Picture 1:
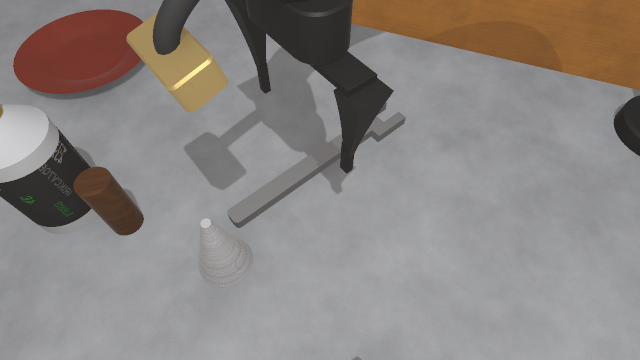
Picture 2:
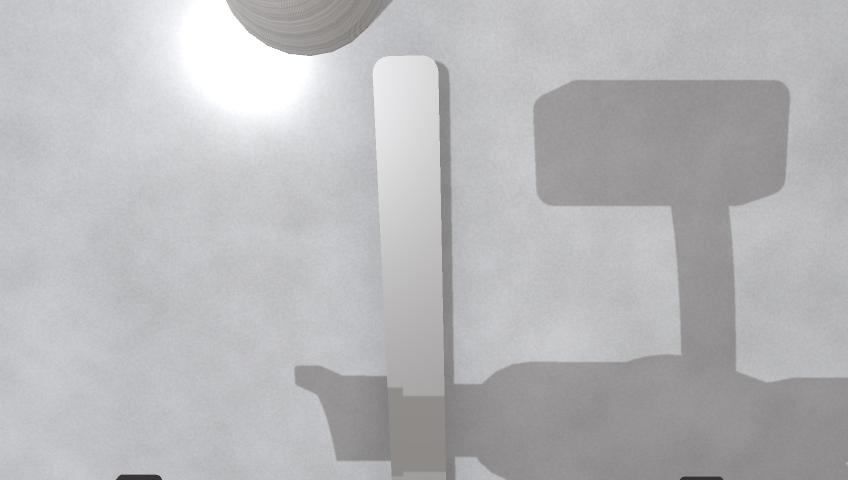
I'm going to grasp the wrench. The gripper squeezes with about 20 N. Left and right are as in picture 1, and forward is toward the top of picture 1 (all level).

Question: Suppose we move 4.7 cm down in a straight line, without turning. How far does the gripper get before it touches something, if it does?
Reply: All the way
